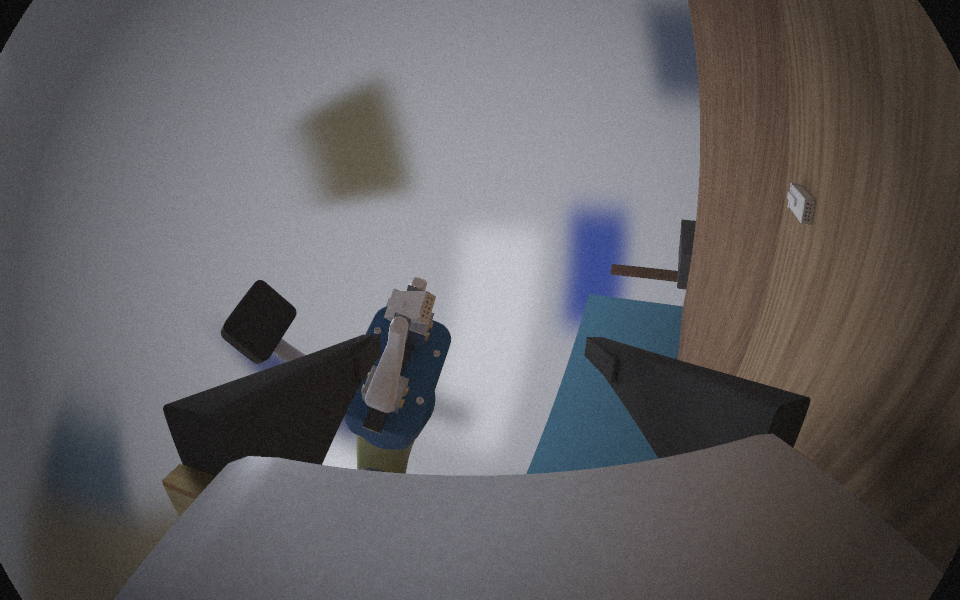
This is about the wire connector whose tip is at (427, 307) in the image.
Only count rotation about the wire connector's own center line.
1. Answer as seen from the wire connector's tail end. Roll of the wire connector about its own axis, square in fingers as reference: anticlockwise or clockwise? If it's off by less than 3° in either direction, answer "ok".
clockwise
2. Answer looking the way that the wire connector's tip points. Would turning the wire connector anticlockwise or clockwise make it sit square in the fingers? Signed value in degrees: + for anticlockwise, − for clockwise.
18
